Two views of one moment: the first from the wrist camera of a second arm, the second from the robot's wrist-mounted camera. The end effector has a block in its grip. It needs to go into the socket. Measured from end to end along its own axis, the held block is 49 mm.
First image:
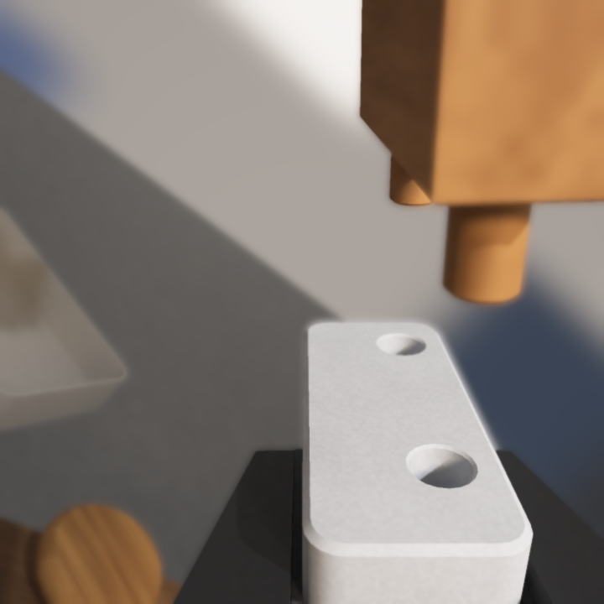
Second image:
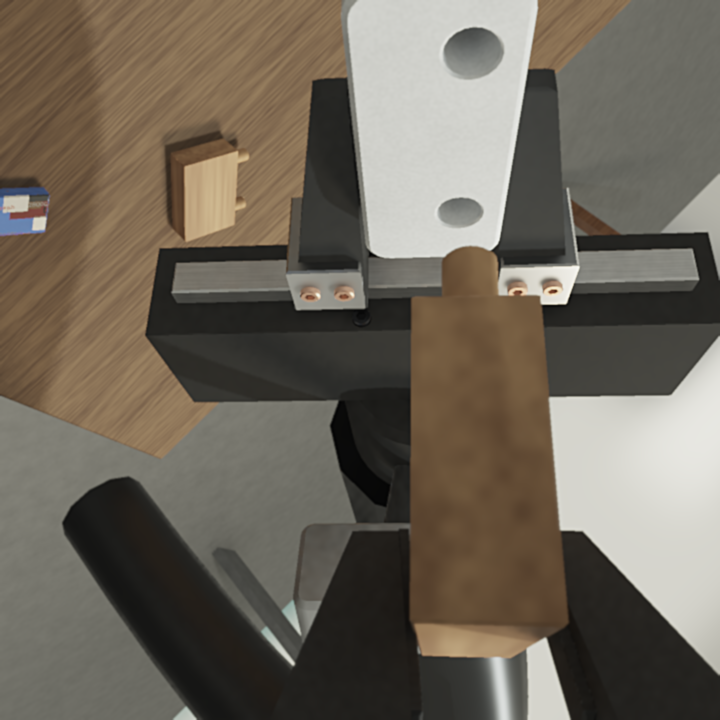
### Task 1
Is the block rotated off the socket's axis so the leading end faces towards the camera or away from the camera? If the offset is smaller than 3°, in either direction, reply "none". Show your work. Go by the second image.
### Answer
Leading end at (464, 321)
30 mm back along its center line: (470, 505)
If it were straight, that would be at (474, 503)
The difference has a component of 1.4 px away from the camera
At about 1.92 px/mm, that's 1.4 / 1.92 = 0.7 mm
Its tail end leans asin(0.7 / 30) = 1° that way, so its leading end points towards the camera
=> none

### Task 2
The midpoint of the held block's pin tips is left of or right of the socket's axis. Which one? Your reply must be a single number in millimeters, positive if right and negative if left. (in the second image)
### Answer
-1.8

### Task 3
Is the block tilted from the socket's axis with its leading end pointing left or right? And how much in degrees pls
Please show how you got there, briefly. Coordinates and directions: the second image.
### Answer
Leading end at (464, 321)
30 mm back along its center line: (470, 505)
If it were straight, that would be at (474, 503)
The difference has a component of 4.6 px left
At about 7.07 px/mm, that's 4.6 / 7.07 = 0.7 mm
Its tail end leans asin(0.7 / 30) = 1° that way, so its leading end points right
=> Right, 1°

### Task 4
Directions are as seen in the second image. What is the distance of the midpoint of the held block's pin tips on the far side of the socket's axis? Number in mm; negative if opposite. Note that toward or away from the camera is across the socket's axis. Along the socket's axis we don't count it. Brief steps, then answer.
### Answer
The second image: leading end at (464, 321), socket at (464, 144)
The first image: leading end at (439, 236), socket at (417, 394)
Let g be the gap along the axis, d the offset away from the second image's camera, and s the offset to the right in the second image
s ≈ -1.8 mm
In the second image it looks 27.2 mm out along the axis: 0.73 g + 0.69 d + 0.01 s = 27.2
In the first image it looks 20.2 mm out along the axis: 0.86 g - 0.48 d + 0.15 s = 20.2
Solving: g = 28.8 mm, d = 9.0 mm
=> 9.0

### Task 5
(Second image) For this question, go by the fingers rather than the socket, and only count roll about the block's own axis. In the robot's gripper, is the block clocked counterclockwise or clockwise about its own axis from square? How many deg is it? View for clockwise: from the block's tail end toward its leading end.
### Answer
Counterclockwise, 4°

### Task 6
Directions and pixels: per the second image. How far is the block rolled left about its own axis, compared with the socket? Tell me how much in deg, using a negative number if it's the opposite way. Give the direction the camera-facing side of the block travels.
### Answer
1

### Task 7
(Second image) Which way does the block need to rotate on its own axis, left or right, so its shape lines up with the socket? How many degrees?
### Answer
Right, 1°
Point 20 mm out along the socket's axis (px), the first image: (427, 277)
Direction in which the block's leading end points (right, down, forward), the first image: [0.02, 0.91, 0.41]
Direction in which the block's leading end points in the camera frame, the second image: [0.03, -0.91, 0.42]
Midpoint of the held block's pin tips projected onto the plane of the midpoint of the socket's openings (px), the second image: (456, 181)
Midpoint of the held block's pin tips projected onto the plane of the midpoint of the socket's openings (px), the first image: (422, 426)

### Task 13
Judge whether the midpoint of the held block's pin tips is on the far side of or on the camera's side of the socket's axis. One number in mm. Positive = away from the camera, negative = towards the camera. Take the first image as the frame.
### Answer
-9.2

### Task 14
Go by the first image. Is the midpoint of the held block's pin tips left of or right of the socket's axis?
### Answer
Right

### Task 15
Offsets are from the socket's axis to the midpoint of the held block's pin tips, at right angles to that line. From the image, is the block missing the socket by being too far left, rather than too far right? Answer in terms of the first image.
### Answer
No
